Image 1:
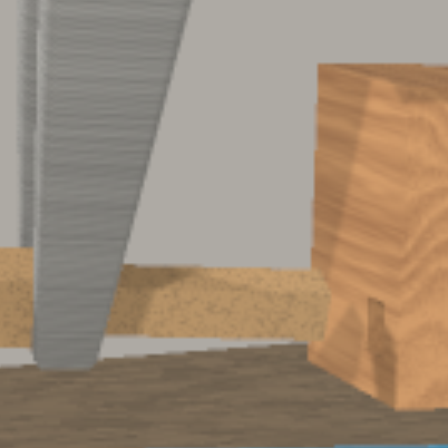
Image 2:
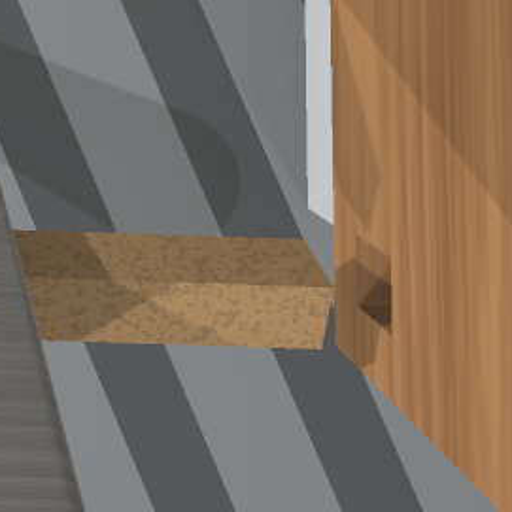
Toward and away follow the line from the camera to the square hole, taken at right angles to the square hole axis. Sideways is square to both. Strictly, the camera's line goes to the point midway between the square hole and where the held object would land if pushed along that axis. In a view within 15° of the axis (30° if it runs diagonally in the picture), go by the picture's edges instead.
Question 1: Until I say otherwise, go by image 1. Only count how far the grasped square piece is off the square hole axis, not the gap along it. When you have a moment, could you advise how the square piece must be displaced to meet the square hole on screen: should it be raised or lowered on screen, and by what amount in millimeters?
Lowered, 3.7 mm

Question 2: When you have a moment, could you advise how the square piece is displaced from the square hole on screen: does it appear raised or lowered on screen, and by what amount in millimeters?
Raised, 3.7 mm

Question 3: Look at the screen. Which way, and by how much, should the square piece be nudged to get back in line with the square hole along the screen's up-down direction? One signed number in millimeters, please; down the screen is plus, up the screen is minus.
+3.7 mm

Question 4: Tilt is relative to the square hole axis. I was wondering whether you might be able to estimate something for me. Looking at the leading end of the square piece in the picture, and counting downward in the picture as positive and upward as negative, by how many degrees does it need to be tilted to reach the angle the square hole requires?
-2°

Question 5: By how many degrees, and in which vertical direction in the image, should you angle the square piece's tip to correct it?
2° up

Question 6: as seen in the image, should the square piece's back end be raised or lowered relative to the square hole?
it should be lowered.
